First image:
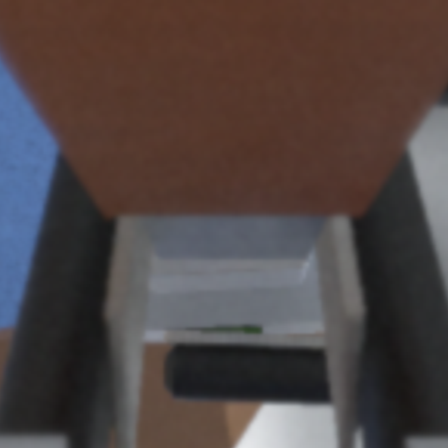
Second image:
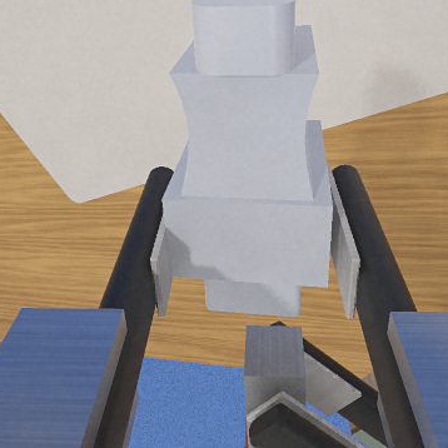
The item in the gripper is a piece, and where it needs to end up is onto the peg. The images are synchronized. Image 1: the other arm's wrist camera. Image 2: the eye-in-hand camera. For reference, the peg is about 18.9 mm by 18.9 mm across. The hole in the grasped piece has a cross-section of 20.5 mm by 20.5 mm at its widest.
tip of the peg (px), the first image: [232, 185]
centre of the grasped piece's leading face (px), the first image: [218, 184]
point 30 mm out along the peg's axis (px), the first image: [233, 221]
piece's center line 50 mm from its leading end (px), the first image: [226, 237]
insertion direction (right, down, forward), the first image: [-0.03, -0.37, -0.93]
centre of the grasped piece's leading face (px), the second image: [255, 279]
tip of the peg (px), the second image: [274, 349]
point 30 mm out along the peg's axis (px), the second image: [272, 277]
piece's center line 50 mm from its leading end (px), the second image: [252, 134]
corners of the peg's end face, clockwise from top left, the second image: [246, 325], [301, 326], [306, 378], [243, 375]
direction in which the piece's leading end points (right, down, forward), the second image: [0.04, 0.92, 0.40]
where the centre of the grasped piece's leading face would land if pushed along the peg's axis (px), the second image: [258, 343]
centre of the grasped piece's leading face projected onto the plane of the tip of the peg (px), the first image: [215, 146]

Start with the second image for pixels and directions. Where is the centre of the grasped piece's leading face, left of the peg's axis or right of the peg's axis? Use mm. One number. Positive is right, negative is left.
-5

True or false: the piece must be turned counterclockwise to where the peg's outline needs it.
True

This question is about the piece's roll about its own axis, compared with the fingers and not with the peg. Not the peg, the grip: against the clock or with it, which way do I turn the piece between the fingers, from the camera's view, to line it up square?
against

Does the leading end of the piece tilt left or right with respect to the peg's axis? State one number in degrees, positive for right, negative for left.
-1

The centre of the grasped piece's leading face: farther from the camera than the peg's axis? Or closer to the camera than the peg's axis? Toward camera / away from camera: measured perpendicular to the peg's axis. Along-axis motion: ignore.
farther

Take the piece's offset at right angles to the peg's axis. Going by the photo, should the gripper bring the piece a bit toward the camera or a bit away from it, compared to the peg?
A bit toward the camera, 2 mm.

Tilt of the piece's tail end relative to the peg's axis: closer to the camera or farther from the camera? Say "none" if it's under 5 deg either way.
none
